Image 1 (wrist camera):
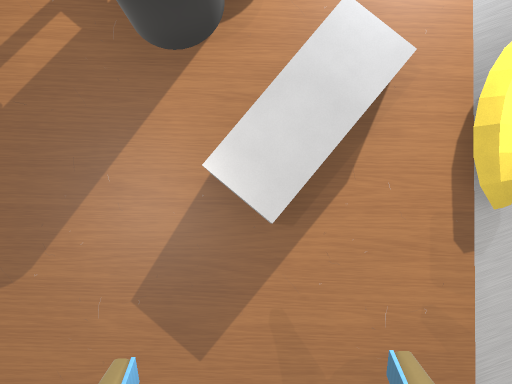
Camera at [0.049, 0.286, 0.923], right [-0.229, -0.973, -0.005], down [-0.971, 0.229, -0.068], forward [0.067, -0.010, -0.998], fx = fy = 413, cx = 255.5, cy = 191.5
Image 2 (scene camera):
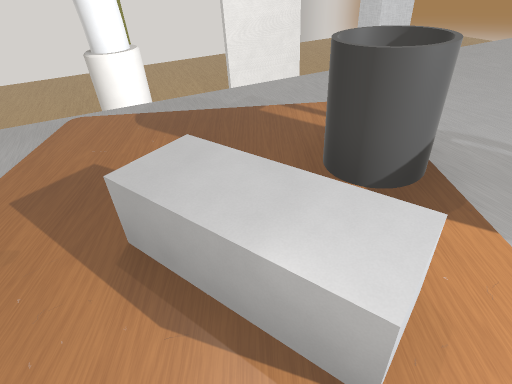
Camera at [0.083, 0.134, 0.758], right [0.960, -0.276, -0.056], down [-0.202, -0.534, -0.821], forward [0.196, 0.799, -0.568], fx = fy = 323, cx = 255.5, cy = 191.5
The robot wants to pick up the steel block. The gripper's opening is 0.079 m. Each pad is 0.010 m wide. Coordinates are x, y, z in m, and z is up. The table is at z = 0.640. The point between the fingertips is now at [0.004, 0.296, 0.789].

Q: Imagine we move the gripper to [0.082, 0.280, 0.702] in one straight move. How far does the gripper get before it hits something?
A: All the way

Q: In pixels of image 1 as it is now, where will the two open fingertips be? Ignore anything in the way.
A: [182, 159] and [329, 155]

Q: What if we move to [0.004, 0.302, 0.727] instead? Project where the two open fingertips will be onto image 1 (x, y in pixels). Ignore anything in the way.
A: [162, 324] and [331, 319]

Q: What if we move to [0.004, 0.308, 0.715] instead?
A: [156, 321] and [316, 317]

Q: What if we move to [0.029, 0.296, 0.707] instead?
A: [173, 265] and [326, 260]

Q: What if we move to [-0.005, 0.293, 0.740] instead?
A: [180, 347] and [363, 342]
